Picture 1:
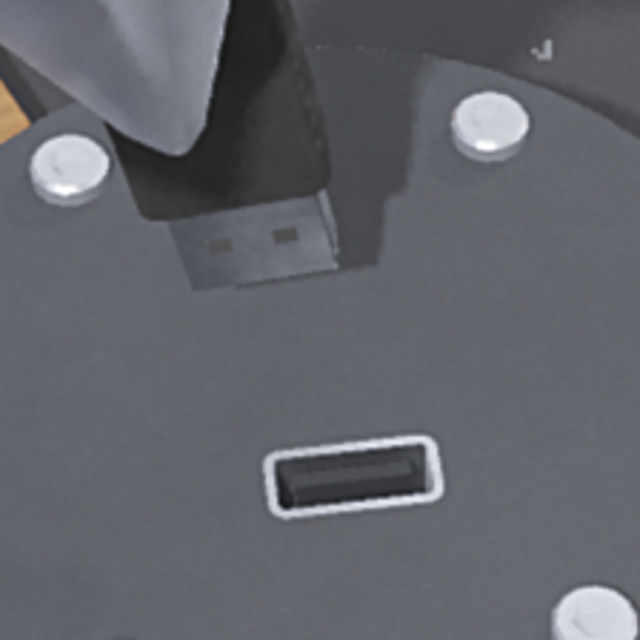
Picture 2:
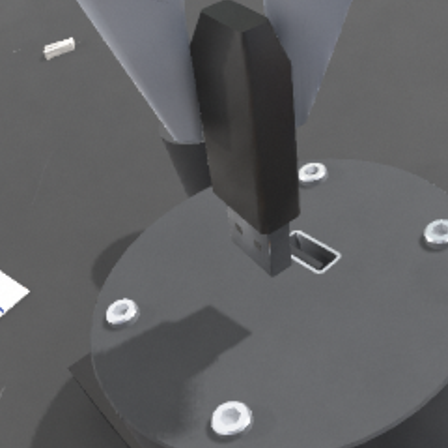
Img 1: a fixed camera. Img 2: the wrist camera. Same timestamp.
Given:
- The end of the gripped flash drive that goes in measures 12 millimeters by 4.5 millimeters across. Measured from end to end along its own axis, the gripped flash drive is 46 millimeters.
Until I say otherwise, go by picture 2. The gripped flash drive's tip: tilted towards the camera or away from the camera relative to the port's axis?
Away
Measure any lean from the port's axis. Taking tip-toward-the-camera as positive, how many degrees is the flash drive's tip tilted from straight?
-6.3 degrees
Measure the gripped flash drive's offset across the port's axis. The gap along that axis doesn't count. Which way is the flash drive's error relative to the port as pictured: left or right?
Left
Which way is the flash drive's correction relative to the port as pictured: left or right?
Right
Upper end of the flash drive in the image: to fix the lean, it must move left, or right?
left
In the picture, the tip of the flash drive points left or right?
left
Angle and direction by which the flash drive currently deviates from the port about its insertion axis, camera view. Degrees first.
3.1° clockwise
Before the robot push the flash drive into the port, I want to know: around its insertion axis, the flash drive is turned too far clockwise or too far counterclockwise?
Too far clockwise
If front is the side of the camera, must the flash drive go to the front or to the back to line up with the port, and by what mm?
To the back, 11.2 mm.
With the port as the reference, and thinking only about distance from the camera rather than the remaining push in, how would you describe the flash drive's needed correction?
Further from the camera
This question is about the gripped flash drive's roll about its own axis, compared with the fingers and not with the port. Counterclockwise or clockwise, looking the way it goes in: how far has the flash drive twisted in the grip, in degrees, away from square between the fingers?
counterclockwise, 31.6 degrees
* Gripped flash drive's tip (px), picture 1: [264, 258]
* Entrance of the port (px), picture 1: [353, 476]
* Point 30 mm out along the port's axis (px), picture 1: [347, 233]
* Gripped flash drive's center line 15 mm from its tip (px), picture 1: [226, 147]
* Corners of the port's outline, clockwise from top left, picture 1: [271, 459], [426, 441], [436, 493], [278, 512]
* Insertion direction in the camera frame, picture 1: [-0.02, 0.63, 0.77]
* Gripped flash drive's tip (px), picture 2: [261, 253]
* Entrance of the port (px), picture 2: [307, 251]
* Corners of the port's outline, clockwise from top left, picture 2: [277, 246], [296, 231], [339, 256], [320, 272]
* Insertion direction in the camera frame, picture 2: [0.27, 0.83, 0.48]
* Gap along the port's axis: 12.9 mm
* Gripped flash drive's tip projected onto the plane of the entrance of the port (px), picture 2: [277, 301]
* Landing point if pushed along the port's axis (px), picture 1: [270, 359]
